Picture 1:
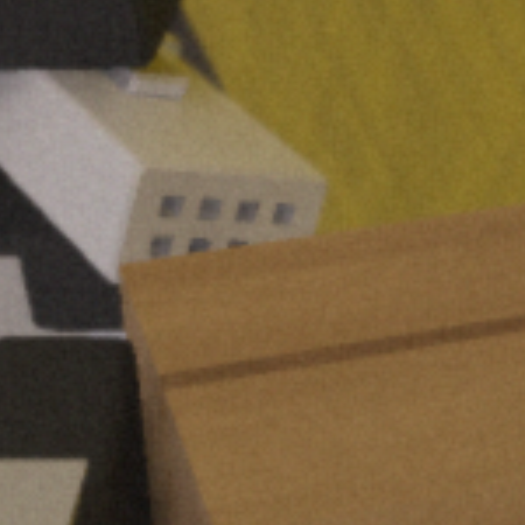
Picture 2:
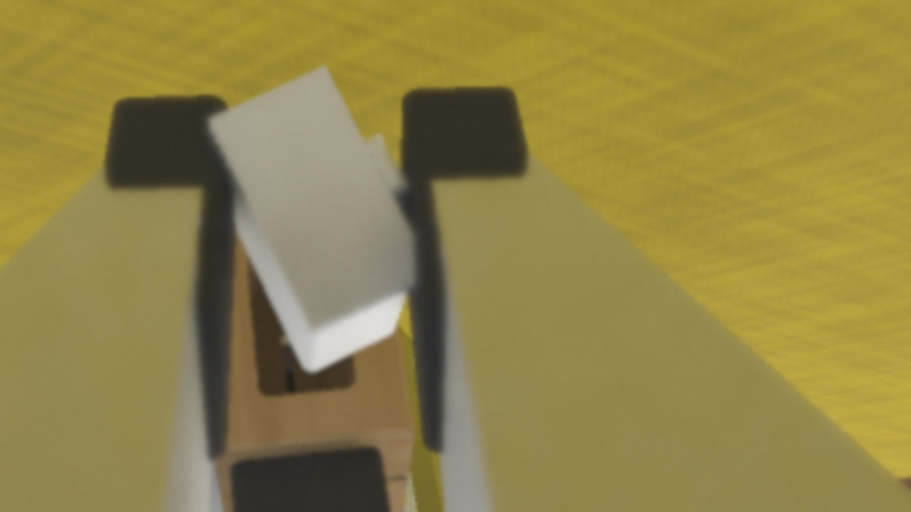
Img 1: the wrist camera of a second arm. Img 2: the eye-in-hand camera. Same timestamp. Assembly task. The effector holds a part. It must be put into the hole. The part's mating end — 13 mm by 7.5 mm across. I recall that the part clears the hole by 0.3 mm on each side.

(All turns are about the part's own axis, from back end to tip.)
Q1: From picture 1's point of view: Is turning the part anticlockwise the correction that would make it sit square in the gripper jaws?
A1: yes
